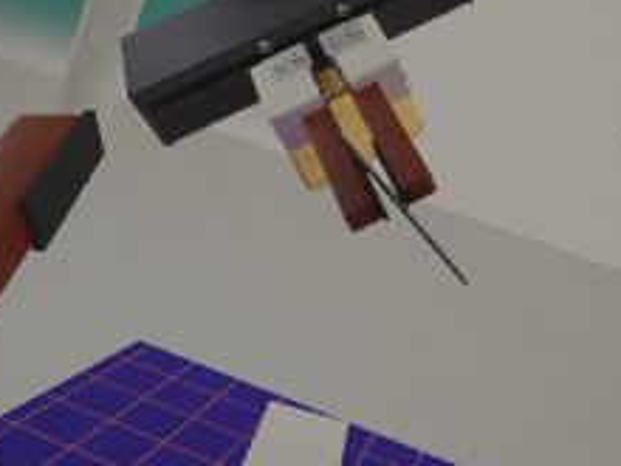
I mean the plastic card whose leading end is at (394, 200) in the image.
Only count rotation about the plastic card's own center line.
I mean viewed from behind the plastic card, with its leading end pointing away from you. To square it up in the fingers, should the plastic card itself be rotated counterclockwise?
Yes
